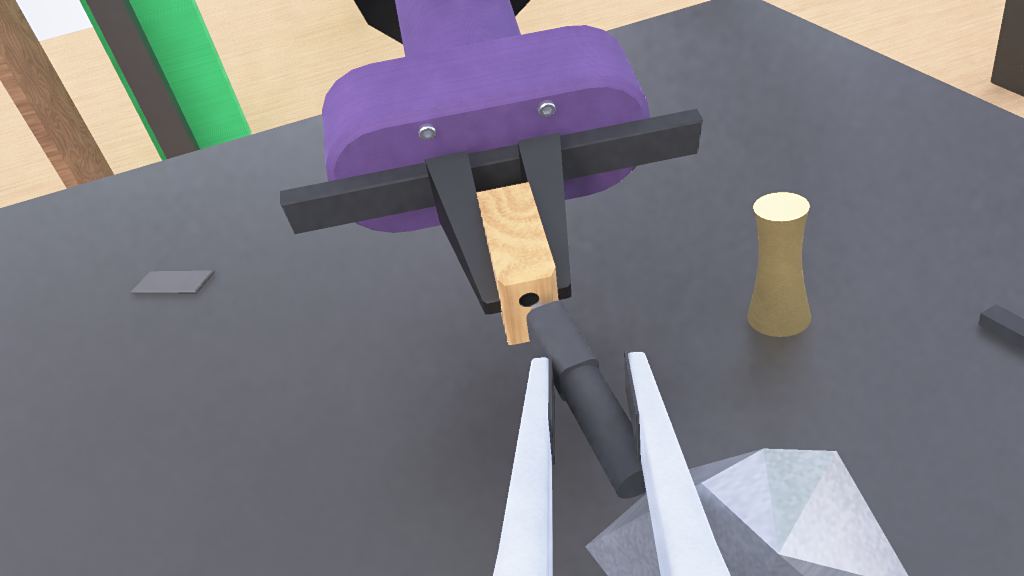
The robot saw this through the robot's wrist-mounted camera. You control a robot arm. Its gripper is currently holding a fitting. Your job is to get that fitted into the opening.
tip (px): [538, 308]
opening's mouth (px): [529, 299]
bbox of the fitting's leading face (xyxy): [529, 302, 546, 315]
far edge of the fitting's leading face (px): [539, 314]
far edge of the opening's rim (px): [530, 306]
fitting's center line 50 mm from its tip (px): [635, 476]
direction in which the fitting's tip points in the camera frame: [-0.36, -0.65, 0.67]
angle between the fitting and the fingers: 32 degrees
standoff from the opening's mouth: 4.3 mm
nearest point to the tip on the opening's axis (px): [532, 312]
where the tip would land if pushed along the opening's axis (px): [534, 295]
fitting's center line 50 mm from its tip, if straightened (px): [589, 492]

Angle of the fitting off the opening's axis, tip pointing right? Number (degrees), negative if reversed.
-11

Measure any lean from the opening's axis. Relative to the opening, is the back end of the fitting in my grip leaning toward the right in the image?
Yes

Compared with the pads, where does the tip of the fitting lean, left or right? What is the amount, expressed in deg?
left, 22 degrees

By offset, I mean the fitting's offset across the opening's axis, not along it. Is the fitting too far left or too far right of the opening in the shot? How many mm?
Right, 1.6 mm

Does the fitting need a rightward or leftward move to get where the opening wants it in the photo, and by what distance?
Leftward, 1.6 mm

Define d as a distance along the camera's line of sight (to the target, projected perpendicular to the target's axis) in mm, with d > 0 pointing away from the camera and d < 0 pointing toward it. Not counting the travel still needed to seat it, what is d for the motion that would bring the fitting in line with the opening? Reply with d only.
0.9

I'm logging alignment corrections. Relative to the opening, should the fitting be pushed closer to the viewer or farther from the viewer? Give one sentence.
It should be pushed farther from the viewer.
